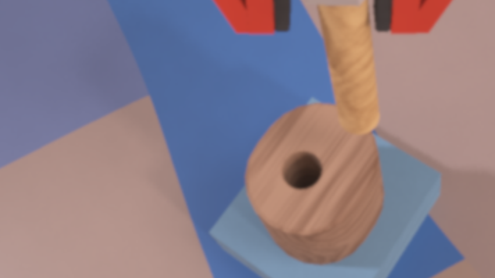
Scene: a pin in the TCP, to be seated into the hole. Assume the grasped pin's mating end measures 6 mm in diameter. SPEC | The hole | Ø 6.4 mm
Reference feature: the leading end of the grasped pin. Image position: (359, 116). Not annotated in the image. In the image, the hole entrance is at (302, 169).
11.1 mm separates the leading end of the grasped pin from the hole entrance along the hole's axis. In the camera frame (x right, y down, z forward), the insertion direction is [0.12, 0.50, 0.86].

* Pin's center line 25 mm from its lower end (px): (344, 15)
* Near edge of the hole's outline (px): (306, 188)
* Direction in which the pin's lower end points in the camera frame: [0.11, 0.56, 0.82]
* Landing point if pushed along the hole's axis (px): (364, 145)
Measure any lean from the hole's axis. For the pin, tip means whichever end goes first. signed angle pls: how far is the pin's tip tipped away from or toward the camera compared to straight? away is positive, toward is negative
-3°
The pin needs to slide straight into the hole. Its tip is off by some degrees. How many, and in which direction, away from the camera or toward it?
3 degrees, toward the camera.
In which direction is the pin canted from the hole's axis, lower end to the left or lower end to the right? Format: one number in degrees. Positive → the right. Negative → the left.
-1
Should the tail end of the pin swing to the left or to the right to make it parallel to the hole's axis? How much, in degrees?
Left, 1°
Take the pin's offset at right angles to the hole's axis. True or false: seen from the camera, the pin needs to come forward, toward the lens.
True
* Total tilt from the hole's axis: 4°
